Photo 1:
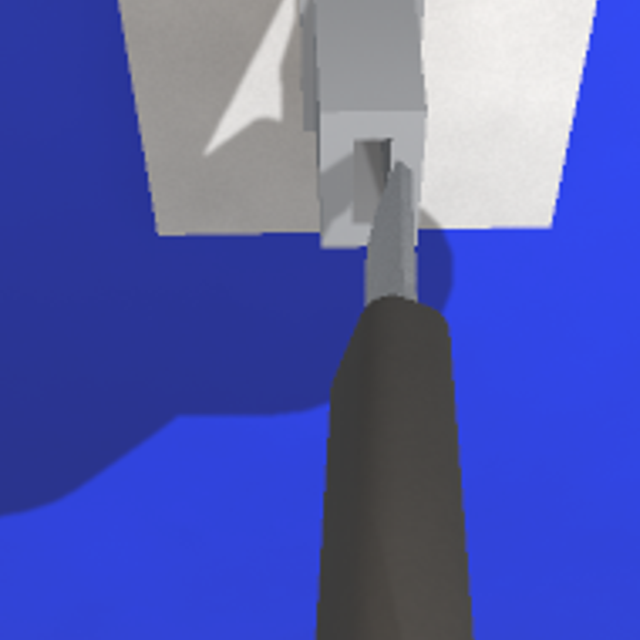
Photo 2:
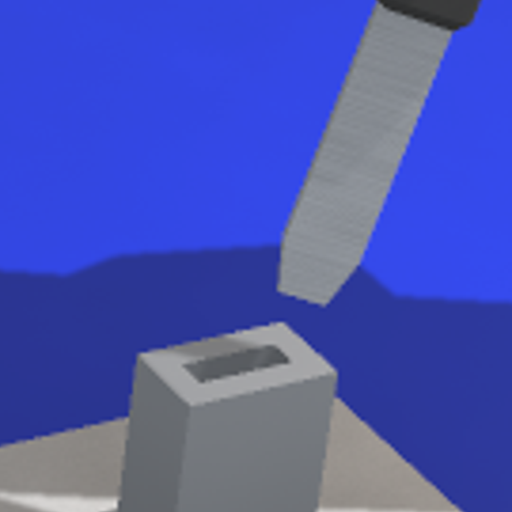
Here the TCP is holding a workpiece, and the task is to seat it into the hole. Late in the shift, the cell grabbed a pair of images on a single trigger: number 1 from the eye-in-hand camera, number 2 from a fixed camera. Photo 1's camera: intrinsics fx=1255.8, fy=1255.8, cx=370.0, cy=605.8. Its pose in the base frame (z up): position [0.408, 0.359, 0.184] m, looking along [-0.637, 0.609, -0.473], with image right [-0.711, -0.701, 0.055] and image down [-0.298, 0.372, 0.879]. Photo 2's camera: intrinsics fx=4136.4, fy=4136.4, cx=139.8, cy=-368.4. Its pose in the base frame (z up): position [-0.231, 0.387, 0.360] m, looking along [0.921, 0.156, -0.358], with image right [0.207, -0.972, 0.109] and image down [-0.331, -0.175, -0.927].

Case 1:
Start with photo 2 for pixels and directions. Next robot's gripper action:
Swing the workpiece's rear end 14° left and 16° closer to the camera, pivoting on its tip. Roll it 20° counterclockwise, as seen from its rear end. Shift the workpiece 0.81 cm left and 0.41 cm closer to the camera. Then push it straight in.
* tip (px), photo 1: (388, 186)
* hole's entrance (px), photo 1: (371, 183)
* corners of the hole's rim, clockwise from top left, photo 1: (353, 139), (391, 138), (387, 223), (352, 224)
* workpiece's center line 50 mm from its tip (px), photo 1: (389, 371)
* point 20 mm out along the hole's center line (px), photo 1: (379, 283)
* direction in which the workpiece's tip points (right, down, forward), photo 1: [0.01, -0.66, 0.75]
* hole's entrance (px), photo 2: (237, 363)
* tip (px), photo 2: (301, 298)
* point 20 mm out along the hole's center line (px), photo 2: (253, 246)
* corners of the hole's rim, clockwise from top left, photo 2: (181, 364), (273, 343), (293, 361), (200, 383)
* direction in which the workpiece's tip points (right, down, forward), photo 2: [-0.36, 0.93, 0.10]
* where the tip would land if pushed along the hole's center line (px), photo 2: (292, 357)
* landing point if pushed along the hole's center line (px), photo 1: (384, 135)
